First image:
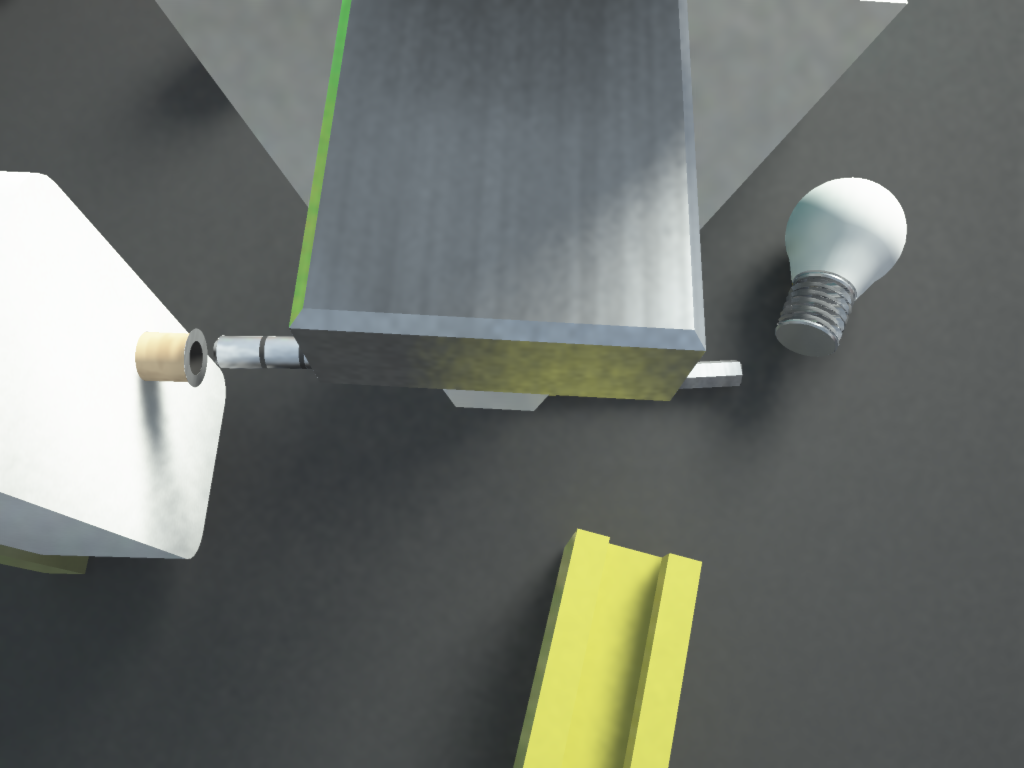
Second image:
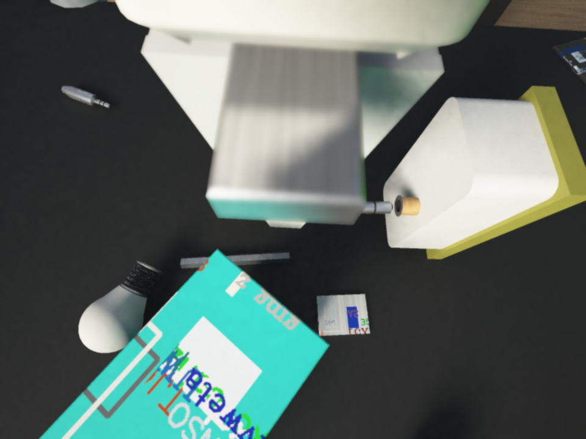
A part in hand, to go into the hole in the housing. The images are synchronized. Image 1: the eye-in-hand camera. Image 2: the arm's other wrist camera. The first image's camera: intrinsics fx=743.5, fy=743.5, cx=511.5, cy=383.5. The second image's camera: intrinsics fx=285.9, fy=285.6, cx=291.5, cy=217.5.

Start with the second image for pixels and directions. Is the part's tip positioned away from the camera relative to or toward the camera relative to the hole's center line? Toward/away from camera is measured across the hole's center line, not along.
Toward

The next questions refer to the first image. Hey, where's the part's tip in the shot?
(217, 351)

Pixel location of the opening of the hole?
(196, 358)

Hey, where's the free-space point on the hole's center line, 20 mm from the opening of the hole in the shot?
(299, 361)

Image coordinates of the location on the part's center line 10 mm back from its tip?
(269, 352)

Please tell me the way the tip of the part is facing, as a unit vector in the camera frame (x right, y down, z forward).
[-1.00, -0.01, -0.04]

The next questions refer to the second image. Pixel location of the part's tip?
(391, 207)

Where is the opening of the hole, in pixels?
(398, 205)

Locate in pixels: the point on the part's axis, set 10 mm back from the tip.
(372, 207)

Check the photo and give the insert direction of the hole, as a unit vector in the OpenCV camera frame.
[1.00, 0.04, 0.03]

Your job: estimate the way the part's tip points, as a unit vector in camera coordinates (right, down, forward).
[1.00, 0.01, 0.04]

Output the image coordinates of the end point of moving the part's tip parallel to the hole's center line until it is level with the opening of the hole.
(399, 208)

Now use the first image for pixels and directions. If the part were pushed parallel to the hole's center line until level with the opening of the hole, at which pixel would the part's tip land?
(196, 351)

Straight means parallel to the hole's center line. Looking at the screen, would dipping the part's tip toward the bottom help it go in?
No

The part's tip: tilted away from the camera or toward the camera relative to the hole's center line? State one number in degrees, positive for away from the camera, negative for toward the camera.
-1
